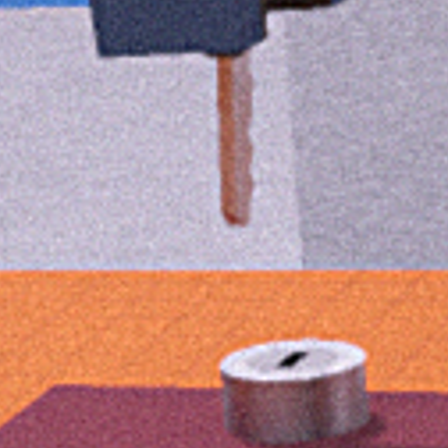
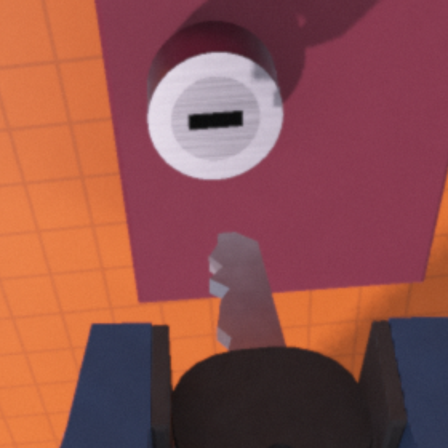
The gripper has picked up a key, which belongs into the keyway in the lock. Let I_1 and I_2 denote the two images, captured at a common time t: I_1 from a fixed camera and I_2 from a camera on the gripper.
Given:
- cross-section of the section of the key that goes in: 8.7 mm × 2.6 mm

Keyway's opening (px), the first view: x=292, y=360
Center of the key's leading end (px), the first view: x=239, y=223
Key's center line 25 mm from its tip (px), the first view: x=235, y=67
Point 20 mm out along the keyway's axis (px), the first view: x=282, y=235
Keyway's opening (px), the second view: x=215, y=120
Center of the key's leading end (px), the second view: x=226, y=239
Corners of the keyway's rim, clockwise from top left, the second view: x=187, y=114, x=243, y=109, x=243, y=126, x=188, y=130
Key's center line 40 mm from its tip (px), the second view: x=269, y=423
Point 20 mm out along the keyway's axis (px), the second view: x=224, y=194
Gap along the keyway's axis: 22 mm
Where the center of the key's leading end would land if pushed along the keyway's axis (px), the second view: x=217, y=157
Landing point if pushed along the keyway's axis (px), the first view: x=249, y=359

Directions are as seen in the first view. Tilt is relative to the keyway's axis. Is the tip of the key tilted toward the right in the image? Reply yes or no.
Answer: no

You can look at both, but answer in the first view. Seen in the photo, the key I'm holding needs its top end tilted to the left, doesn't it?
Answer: Yes

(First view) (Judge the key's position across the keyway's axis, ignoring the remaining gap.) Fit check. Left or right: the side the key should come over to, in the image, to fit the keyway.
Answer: Right

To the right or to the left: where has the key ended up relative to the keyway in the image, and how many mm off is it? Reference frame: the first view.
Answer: To the left, 6 mm

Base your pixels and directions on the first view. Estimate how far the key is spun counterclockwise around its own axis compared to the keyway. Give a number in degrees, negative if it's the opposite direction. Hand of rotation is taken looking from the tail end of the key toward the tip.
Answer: -2.3

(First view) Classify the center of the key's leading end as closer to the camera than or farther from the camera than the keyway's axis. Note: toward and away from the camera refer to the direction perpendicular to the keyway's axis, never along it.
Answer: Farther

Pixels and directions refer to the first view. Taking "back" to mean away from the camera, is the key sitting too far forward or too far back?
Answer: too far back

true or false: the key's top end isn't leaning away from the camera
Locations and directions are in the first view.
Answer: true

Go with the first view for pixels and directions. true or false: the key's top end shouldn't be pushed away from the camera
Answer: false

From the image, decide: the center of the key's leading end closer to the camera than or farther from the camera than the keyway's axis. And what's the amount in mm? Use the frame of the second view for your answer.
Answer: Farther, 7 mm

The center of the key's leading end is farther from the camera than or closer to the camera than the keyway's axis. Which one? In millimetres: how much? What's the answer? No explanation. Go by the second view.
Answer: Farther, 7 mm
